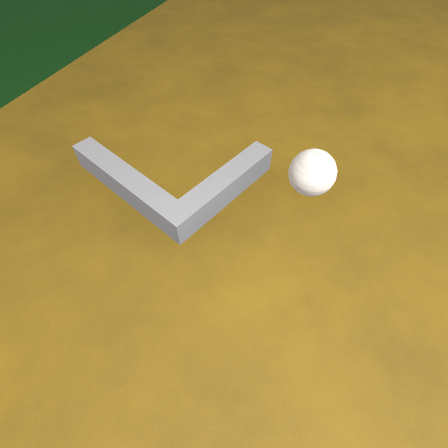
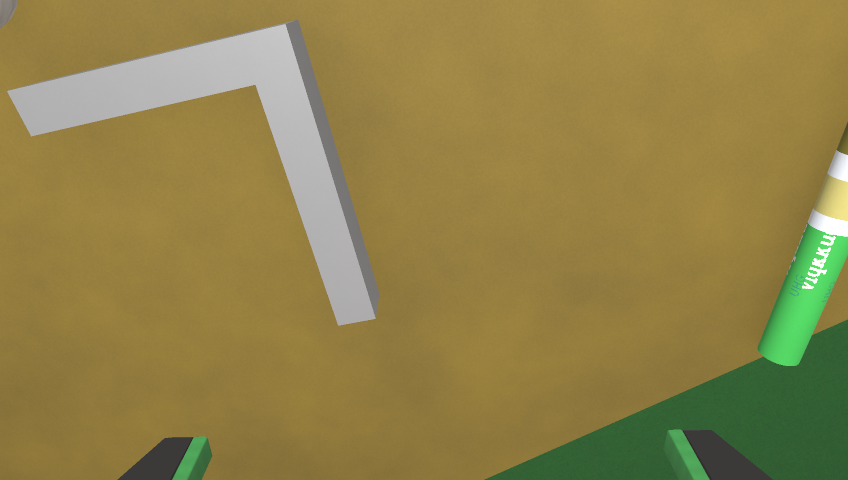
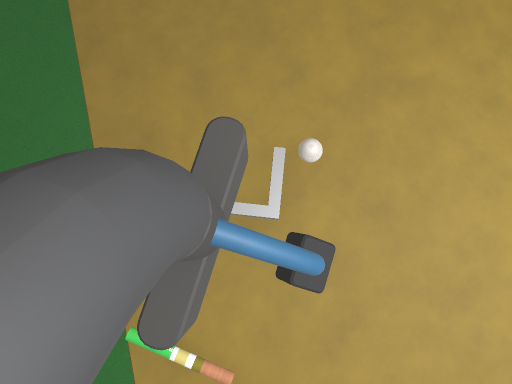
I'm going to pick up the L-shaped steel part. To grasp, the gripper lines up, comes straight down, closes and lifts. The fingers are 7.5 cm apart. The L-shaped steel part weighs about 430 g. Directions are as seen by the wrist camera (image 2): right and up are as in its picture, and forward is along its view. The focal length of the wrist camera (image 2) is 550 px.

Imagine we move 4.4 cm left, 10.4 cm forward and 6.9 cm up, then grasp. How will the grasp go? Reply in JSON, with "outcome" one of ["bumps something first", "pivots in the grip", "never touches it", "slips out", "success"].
{"outcome": "success"}
